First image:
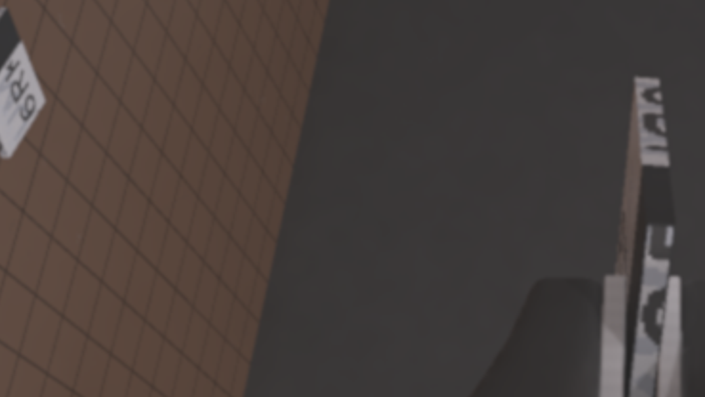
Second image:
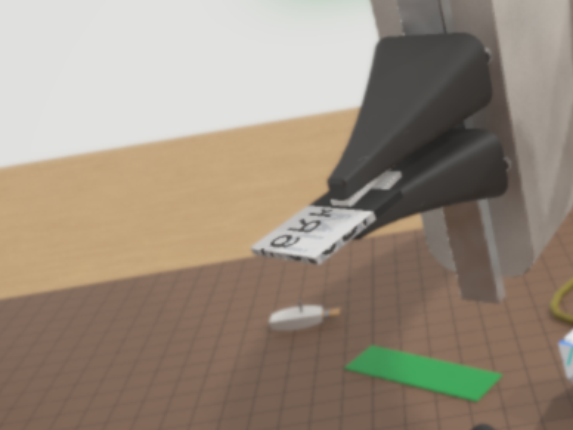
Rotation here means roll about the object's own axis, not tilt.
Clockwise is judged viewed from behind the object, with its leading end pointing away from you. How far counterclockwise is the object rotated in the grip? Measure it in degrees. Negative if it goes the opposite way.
-5

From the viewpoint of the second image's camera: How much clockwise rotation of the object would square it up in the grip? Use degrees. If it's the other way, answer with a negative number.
5
